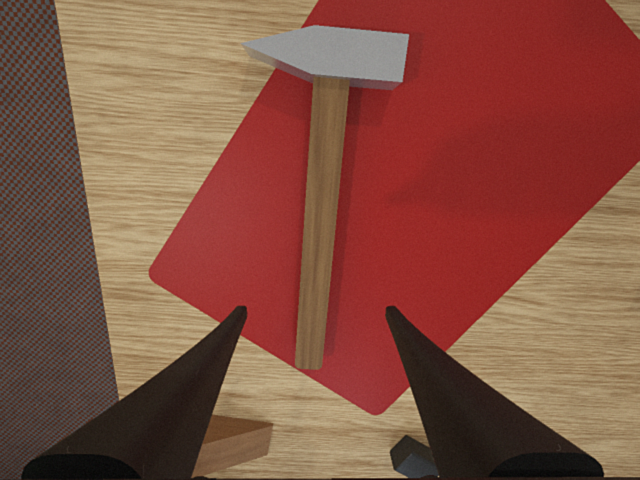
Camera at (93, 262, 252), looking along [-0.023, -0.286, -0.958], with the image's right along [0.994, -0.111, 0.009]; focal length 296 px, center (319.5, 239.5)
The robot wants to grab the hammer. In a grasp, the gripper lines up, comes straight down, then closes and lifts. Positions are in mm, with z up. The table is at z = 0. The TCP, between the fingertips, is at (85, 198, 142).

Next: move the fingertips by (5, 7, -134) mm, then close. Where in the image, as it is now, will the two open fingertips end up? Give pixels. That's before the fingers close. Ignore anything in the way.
(287, 221) and (355, 221)

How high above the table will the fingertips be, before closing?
8 mm

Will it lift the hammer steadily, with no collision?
No

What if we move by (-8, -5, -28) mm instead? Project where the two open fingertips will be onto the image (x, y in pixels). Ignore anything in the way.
(246, 293) and (358, 294)

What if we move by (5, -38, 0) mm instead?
(273, 383) and (400, 383)
